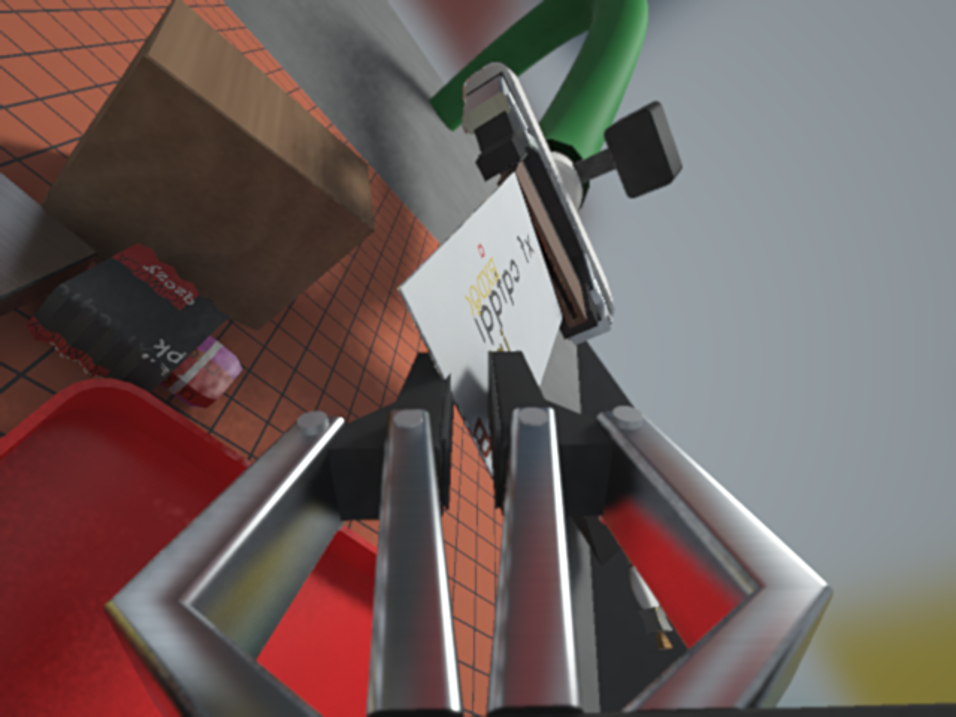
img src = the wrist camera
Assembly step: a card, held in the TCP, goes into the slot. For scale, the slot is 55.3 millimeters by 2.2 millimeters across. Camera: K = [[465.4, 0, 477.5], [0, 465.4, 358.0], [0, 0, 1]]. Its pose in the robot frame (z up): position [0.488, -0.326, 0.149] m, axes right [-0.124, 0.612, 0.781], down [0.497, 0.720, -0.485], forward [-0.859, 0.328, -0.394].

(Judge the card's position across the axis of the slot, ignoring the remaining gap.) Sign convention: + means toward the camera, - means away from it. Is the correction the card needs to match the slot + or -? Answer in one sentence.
The correction is -.
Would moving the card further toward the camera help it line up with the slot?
No
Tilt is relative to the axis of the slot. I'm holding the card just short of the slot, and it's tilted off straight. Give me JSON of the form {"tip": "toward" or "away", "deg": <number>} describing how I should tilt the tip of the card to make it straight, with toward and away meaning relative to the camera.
{"tip": "away", "deg": 5}
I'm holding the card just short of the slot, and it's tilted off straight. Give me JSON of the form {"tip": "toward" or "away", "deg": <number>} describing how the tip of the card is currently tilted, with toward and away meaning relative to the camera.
{"tip": "toward", "deg": 5}
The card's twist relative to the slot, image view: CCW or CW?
CW
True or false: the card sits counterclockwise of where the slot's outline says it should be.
False.
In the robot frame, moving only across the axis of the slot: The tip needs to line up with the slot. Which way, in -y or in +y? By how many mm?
4.3 mm +y
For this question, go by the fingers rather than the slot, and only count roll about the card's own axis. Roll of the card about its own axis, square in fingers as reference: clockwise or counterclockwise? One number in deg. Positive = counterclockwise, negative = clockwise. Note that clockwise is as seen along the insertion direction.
22
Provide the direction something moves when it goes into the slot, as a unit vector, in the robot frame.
[-1.00, 0.00, 0.00]
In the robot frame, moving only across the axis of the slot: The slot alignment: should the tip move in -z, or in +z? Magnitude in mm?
0.5 mm -z
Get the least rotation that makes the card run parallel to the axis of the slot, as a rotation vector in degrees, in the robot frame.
[0, -11, 2]
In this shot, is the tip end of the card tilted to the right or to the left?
It's tilted to the right.
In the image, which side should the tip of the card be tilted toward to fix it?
Left
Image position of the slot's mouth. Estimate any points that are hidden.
(544, 256)
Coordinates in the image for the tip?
(538, 250)
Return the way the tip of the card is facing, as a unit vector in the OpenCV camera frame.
[0.30, -0.55, 0.78]
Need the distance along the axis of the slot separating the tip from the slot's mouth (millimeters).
4.6
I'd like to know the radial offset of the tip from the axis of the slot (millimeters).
4.3
